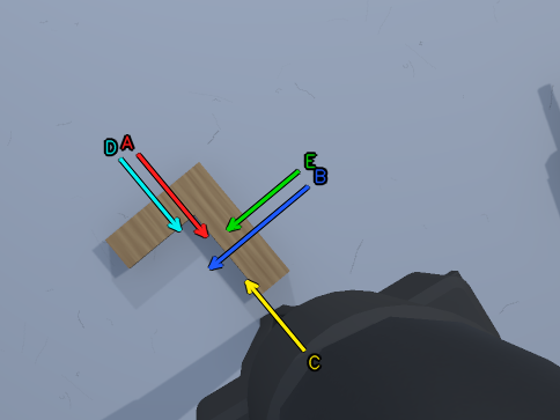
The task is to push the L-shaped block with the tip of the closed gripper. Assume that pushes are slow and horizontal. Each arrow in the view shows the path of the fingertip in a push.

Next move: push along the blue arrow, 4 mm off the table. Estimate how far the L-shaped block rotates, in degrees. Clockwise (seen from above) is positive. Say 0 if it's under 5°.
37
